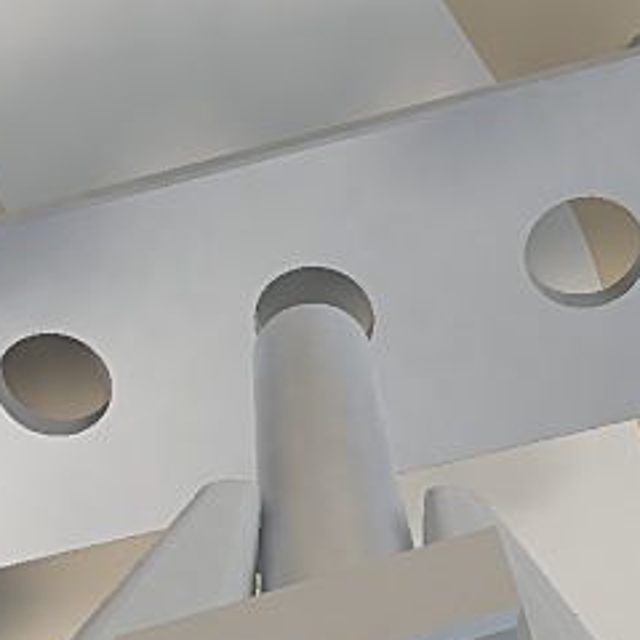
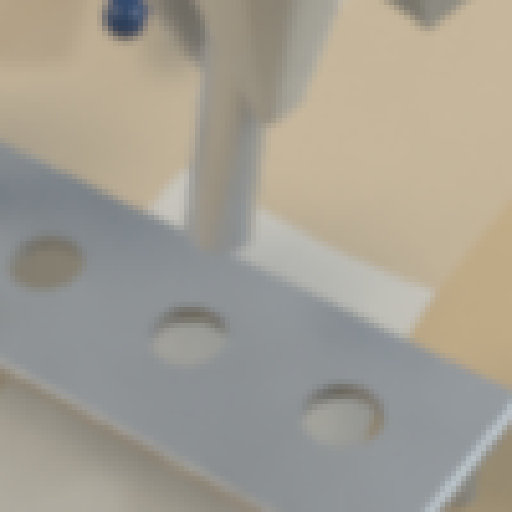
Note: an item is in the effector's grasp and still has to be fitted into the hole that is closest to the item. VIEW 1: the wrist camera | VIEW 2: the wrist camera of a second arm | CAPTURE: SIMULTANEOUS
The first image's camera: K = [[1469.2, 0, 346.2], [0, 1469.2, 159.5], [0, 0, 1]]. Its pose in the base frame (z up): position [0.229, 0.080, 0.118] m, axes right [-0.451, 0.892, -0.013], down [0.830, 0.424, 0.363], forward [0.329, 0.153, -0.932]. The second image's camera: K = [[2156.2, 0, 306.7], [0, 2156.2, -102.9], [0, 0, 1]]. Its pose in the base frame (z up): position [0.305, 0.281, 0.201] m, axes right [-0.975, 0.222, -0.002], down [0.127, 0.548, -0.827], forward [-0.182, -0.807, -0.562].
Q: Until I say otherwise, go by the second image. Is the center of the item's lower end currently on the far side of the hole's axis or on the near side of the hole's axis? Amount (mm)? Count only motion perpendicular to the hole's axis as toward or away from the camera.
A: 2.5 mm to the far side
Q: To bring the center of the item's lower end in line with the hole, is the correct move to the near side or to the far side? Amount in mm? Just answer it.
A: 2.5 mm to the near side
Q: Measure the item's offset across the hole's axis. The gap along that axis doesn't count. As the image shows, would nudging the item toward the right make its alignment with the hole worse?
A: Yes
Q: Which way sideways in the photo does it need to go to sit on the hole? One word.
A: left
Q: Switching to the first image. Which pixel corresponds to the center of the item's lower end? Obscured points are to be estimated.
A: (311, 352)
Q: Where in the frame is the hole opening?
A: (314, 320)
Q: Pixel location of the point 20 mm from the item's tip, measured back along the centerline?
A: (329, 499)
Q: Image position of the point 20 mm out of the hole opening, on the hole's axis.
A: (303, 460)
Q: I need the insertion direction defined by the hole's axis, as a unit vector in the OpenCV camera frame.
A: [0.01, -0.36, 0.93]
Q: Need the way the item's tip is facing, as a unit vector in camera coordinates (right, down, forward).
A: [-0.07, -0.29, 0.95]
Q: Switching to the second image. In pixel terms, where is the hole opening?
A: (188, 335)
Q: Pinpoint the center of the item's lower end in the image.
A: (218, 234)
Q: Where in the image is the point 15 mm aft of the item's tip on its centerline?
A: (230, 137)
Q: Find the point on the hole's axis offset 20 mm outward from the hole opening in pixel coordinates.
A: (182, 209)
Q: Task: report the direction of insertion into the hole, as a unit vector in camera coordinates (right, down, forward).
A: [0.00, 0.83, 0.56]
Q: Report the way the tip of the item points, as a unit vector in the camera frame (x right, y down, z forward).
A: [-0.11, 0.81, 0.57]
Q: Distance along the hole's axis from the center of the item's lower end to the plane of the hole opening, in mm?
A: 13.6 mm
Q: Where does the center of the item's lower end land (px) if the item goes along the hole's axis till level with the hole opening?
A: (221, 318)
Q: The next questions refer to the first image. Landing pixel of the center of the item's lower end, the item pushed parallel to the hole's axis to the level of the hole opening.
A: (317, 267)
